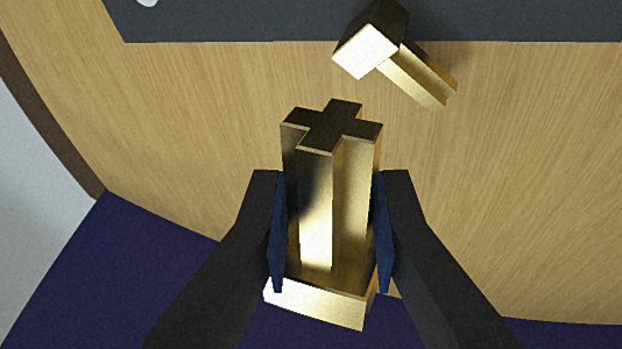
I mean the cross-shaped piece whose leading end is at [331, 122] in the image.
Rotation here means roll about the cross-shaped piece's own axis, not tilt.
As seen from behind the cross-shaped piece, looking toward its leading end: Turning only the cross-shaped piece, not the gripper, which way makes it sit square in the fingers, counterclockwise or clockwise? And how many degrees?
Clockwise, 20°
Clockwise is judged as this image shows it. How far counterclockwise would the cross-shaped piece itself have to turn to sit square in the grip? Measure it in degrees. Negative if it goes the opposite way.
20
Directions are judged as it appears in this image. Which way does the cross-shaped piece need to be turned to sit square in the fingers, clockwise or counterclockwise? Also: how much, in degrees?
Counterclockwise, 20°
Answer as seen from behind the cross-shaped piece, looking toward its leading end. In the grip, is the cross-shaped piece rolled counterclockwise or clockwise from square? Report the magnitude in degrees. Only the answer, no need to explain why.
Counterclockwise, 20°
